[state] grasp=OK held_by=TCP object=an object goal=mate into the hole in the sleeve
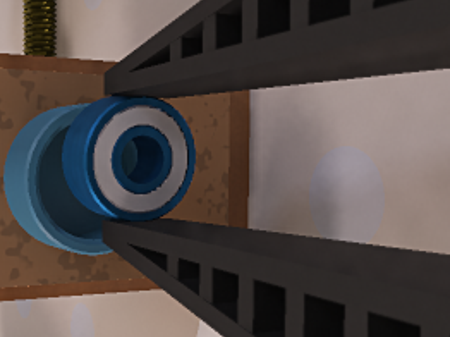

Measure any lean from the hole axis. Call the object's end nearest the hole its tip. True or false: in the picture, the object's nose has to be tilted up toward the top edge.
False
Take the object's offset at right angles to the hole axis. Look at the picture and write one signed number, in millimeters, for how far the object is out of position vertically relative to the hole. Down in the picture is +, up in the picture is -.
-3.4 mm
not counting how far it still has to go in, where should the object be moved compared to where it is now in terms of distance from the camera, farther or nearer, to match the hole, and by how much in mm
nearer, 1.0 mm
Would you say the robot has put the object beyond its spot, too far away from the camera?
Yes
